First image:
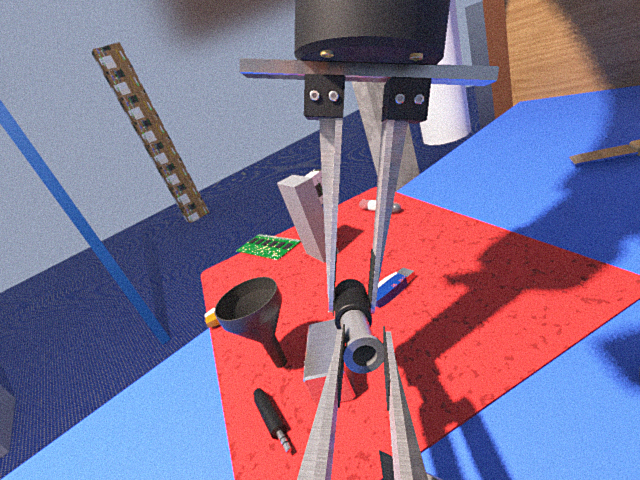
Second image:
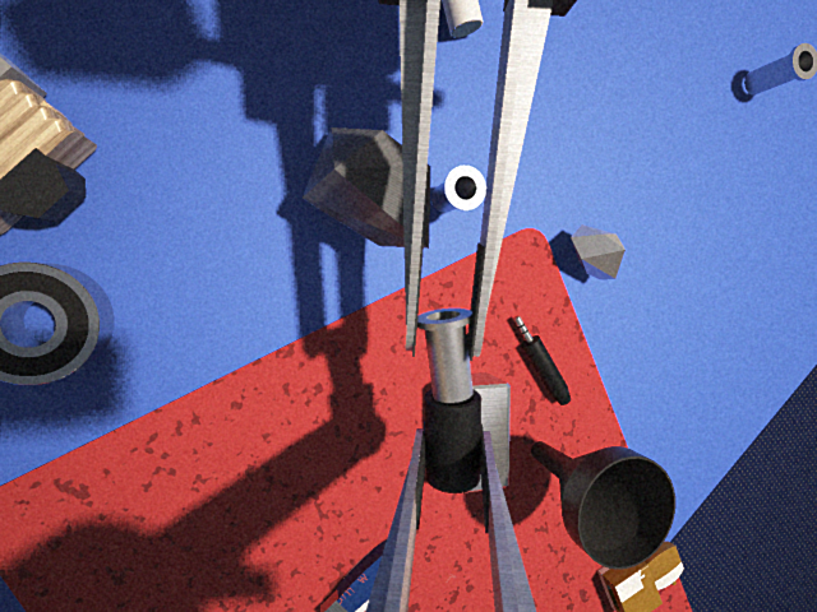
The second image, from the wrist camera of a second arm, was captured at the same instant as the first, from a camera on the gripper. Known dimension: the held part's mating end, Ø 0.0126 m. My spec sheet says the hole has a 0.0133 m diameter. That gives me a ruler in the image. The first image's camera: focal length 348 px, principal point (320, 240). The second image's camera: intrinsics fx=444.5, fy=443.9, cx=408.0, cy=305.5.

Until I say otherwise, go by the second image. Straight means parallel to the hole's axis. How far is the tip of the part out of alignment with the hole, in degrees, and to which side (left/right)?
6 degrees, right
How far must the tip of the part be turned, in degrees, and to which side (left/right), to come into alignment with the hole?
6 degrees, left
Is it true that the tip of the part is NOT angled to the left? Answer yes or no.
yes
